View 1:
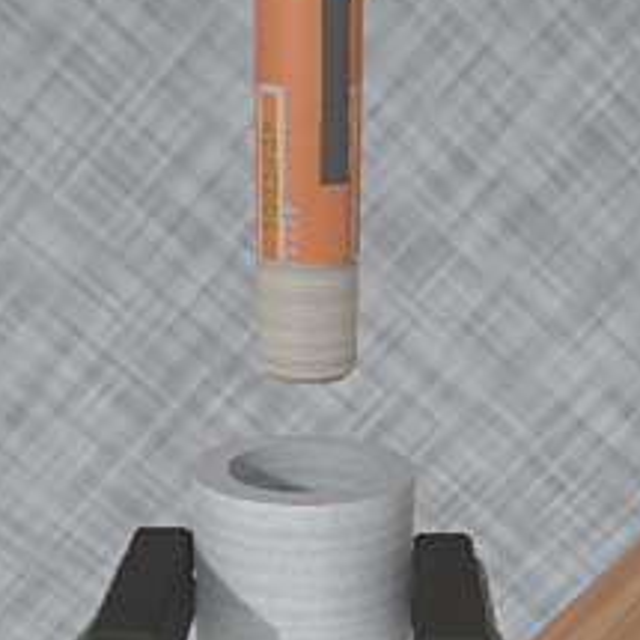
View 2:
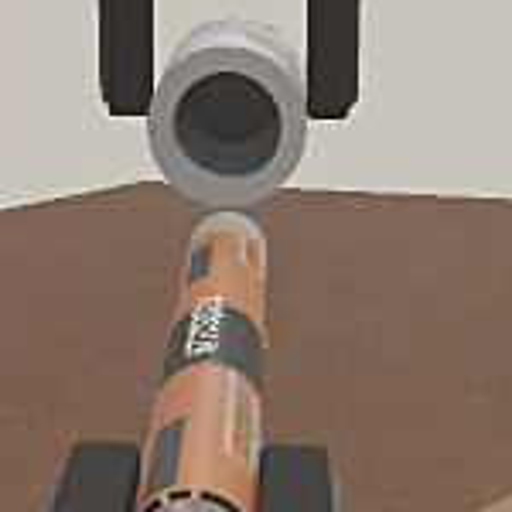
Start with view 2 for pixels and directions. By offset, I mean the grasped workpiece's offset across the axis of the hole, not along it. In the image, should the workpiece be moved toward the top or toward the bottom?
Top
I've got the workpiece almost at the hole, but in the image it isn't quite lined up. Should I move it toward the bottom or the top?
top
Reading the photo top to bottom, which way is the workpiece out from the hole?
Toward the bottom
